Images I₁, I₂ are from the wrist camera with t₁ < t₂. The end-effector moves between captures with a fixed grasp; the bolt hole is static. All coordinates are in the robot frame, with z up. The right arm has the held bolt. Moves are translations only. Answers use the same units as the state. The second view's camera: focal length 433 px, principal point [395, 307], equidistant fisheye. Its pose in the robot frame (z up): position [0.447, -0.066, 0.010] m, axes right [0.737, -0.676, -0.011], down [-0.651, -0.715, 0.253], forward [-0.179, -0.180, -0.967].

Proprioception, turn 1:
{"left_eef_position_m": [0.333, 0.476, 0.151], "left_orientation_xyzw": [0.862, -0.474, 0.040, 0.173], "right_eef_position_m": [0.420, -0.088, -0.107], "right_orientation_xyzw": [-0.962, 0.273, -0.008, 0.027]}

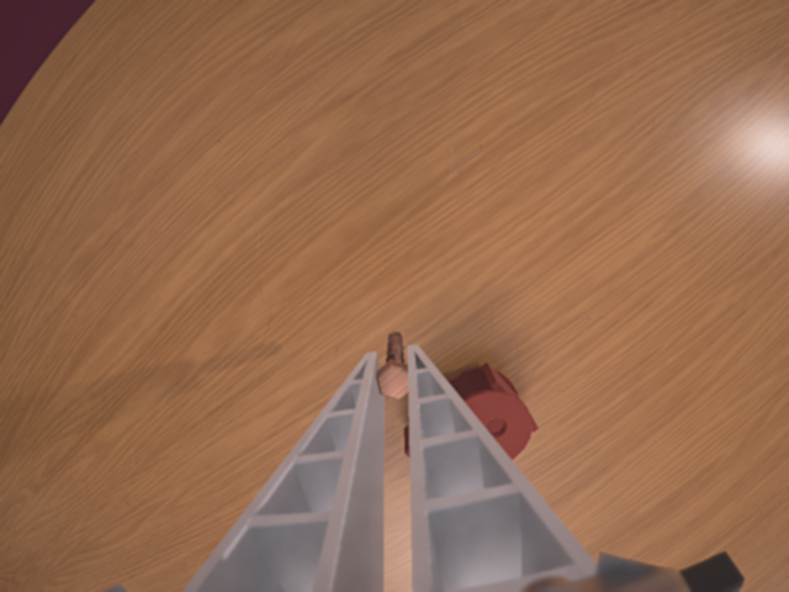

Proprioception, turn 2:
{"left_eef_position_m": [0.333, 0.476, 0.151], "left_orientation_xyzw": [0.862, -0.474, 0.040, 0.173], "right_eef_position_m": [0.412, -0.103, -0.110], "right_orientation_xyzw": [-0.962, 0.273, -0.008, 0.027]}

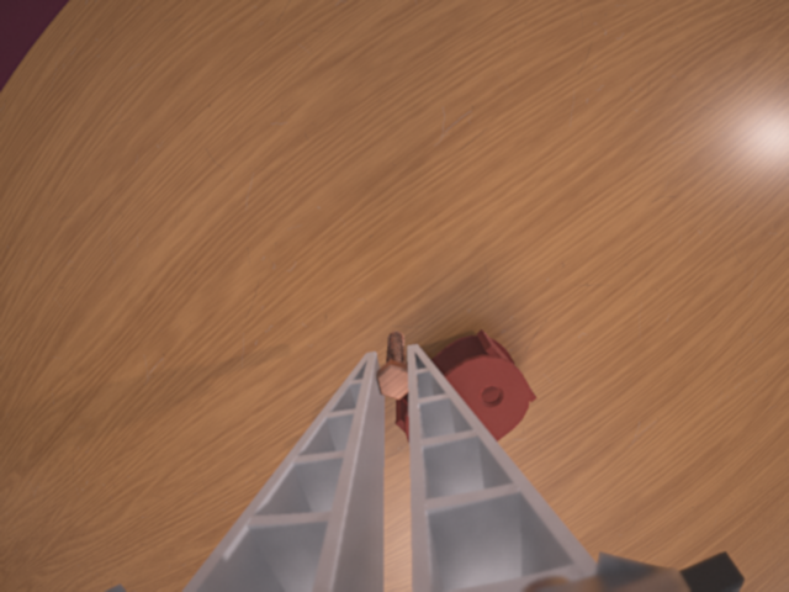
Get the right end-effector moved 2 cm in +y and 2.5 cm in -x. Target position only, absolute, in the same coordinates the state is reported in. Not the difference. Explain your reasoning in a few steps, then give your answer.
Now at [0.412, -0.103, -0.110]
Move by [-0.025, 0.020, 0.000]
x: 0.412 - 0.025 = 0.387
y: -0.103 + 0.020 = -0.083
z: -0.110 + 0.000 = -0.110
Answer: [0.387, -0.083, -0.110]

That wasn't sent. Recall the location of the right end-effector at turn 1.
[0.420, -0.088, -0.107]
